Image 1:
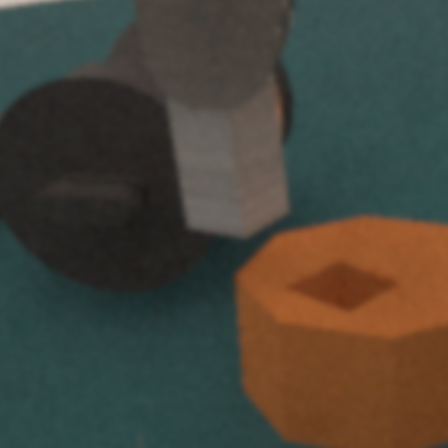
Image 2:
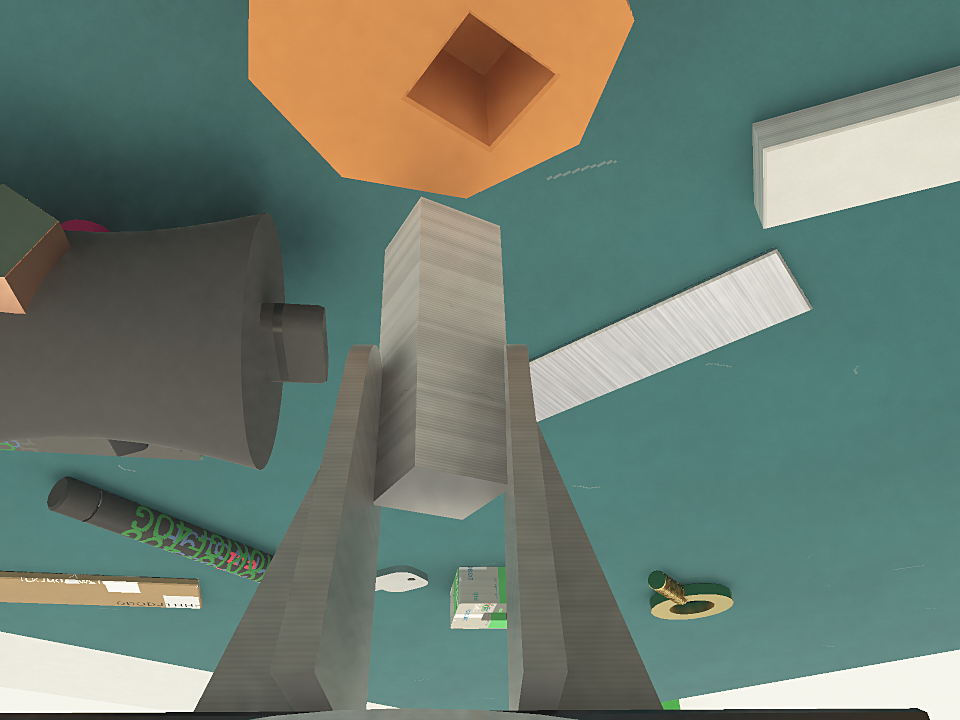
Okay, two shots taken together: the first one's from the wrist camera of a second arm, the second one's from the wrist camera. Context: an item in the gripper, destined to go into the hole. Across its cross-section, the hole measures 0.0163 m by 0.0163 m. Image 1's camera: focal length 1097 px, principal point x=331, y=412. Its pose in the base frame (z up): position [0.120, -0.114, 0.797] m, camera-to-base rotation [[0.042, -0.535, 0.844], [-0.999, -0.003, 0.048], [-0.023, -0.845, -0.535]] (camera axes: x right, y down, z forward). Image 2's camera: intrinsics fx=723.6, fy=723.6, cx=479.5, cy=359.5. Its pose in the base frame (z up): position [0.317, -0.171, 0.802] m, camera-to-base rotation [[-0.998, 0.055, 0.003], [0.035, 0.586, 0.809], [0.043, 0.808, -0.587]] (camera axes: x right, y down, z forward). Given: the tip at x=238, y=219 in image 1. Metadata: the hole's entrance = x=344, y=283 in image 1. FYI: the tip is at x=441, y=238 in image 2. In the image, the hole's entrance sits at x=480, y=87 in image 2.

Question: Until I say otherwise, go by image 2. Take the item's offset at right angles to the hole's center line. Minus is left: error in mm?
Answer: -7.2 mm
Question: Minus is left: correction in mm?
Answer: 7.2 mm
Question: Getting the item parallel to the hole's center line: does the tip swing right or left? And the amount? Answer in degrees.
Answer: 1 degree left
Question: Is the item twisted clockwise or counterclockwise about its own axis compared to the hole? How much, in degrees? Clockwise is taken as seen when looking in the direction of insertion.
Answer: 8 degrees counterclockwise
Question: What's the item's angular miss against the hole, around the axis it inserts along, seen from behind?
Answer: 8 degrees counterclockwise
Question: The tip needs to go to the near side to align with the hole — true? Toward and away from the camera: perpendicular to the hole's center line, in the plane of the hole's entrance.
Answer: Yes
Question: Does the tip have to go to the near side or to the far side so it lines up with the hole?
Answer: Near side
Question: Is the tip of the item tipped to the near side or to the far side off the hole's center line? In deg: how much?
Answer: 4 degrees to the near side
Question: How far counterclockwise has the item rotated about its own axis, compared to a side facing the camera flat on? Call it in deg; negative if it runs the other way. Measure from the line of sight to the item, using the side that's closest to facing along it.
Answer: -27
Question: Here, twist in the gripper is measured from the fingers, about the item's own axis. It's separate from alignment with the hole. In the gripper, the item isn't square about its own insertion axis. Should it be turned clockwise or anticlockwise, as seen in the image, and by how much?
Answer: anticlockwise, 29°
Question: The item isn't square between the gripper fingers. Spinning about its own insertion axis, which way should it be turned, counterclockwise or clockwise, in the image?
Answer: counterclockwise
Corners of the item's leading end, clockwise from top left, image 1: x=188, y=227, x=232, y=202, x=288, y=211, x=245, y=237
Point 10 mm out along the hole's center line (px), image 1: x=343, y=236
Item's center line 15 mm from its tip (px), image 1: x=228, y=145
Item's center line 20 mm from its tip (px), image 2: x=441, y=337
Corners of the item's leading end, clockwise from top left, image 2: x=421, y=196, x=500, y=226, x=459, y=274, x=385, y=250
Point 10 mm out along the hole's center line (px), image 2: x=483, y=128
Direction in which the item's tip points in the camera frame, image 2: [-0.03, -0.85, 0.53]
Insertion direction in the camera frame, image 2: [-0.04, -0.81, 0.59]
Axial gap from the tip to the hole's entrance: 10.4 mm
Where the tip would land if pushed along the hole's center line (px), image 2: x=440, y=196
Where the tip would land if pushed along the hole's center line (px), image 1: x=242, y=267
